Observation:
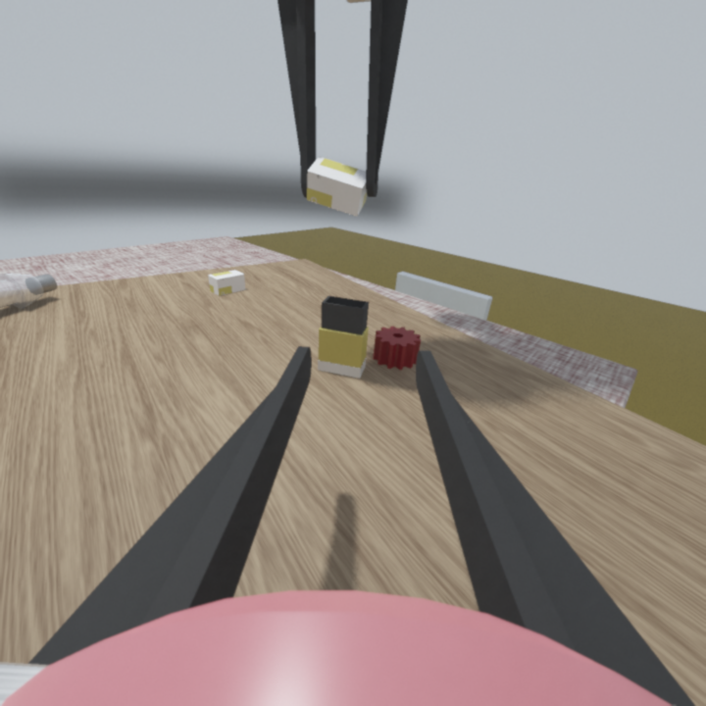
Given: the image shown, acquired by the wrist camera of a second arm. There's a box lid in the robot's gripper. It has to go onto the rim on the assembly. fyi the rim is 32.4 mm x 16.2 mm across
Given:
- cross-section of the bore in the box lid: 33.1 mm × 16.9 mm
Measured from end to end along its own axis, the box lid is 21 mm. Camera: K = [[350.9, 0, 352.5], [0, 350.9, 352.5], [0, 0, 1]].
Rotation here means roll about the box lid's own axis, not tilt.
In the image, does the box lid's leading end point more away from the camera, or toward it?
Away
